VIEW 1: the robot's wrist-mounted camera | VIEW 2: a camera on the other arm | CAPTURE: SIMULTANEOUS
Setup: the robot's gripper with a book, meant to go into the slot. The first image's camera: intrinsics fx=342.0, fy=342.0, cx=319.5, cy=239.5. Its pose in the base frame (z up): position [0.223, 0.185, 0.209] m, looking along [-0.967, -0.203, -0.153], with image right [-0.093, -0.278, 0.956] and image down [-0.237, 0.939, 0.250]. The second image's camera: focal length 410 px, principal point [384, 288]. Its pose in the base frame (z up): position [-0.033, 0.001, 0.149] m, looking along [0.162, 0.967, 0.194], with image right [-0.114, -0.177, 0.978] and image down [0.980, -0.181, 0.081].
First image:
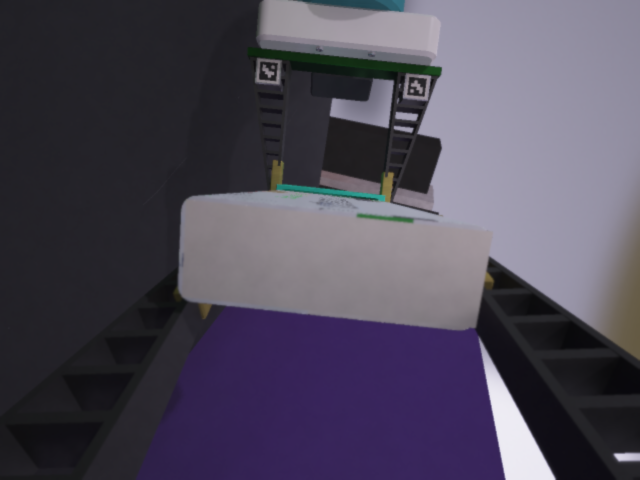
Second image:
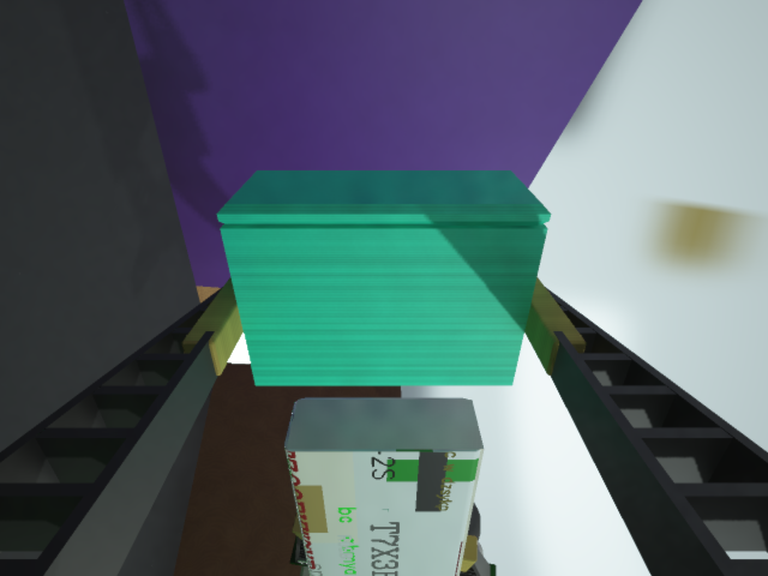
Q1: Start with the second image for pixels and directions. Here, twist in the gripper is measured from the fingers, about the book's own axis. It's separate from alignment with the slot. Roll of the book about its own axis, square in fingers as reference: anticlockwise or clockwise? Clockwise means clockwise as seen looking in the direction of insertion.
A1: Clockwise
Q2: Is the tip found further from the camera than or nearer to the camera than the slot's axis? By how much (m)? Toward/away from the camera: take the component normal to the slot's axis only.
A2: 0.000 m
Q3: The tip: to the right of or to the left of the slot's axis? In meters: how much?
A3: 0.000 m
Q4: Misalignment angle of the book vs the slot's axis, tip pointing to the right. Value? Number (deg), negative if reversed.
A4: 0
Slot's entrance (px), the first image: [328, 212]
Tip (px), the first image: [328, 216]
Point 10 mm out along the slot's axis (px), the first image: [328, 213]
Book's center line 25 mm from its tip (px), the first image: [328, 220]
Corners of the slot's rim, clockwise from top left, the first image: [279, 188], [381, 198], [376, 235], [276, 225]
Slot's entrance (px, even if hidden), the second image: [384, 352]
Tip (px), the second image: [383, 422]
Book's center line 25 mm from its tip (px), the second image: [383, 467]
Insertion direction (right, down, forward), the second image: [0.00, -0.85, -0.52]
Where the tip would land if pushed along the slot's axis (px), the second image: [383, 352]
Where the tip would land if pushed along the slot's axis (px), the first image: [328, 212]
